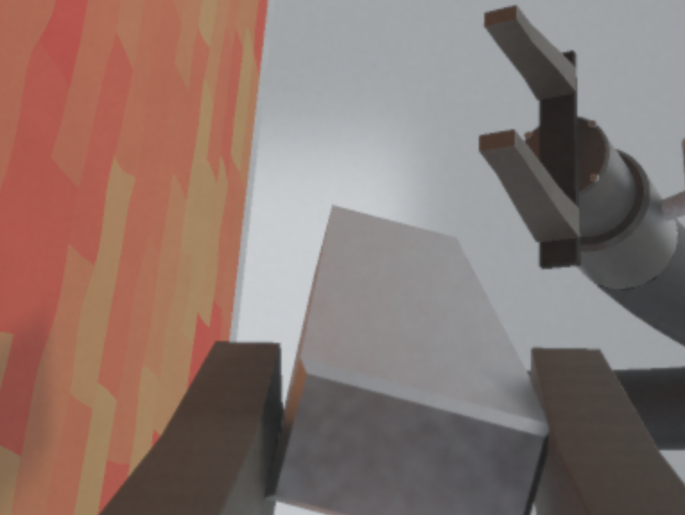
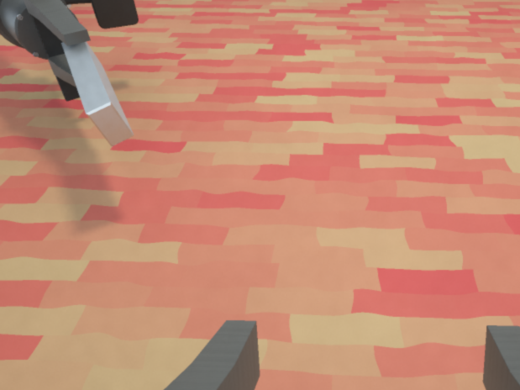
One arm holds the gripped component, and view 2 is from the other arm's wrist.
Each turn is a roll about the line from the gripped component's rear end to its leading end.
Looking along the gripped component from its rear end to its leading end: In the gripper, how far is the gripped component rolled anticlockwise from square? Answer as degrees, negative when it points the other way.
-14.7

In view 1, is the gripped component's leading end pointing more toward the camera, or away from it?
Away

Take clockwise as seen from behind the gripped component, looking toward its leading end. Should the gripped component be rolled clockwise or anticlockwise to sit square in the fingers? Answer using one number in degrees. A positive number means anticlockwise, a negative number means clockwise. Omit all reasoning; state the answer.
14.7
